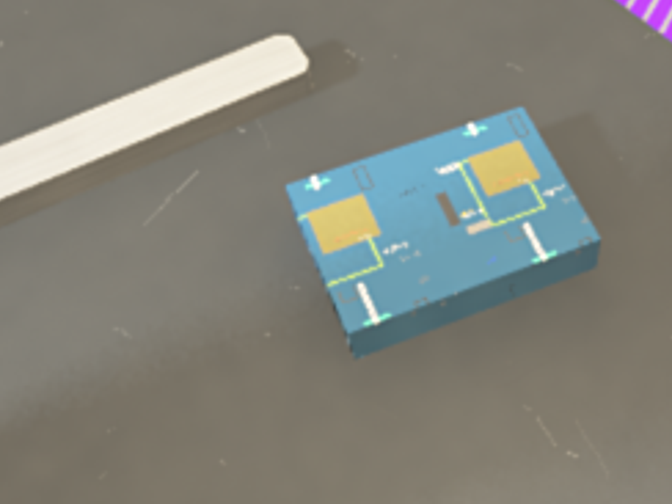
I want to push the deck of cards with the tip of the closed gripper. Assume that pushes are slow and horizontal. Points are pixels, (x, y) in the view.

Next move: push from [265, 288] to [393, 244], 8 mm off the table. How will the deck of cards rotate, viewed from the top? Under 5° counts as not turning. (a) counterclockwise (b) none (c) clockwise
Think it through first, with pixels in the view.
In the view, it goes mostly right.
The center of mass is at [442, 227].
The push's line passes through the center of mass.
Pushing right, through the center of mass, slides it with almost no turn.
Answer: b
